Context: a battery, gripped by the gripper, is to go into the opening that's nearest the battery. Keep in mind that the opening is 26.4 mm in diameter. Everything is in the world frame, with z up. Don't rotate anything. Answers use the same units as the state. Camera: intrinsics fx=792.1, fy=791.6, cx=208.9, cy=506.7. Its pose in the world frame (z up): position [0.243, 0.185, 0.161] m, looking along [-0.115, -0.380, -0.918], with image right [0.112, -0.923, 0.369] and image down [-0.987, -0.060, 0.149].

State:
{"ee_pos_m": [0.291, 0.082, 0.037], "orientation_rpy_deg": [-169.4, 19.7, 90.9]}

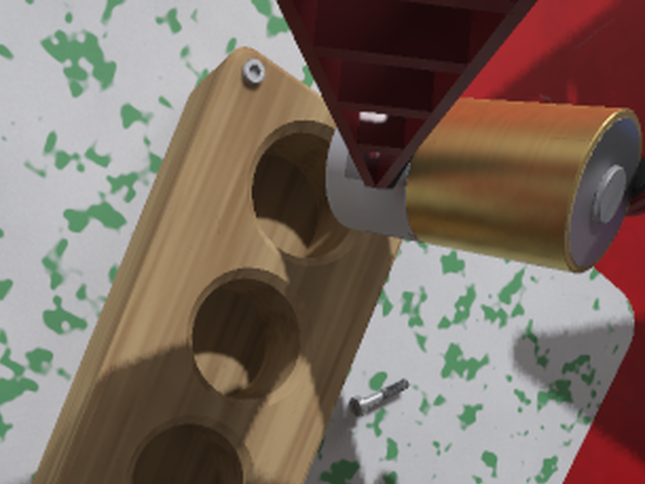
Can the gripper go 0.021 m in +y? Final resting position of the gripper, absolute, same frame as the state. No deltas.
[0.291, 0.103, 0.037]
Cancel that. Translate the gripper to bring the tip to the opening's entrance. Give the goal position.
[0.286, 0.088, 0.025]
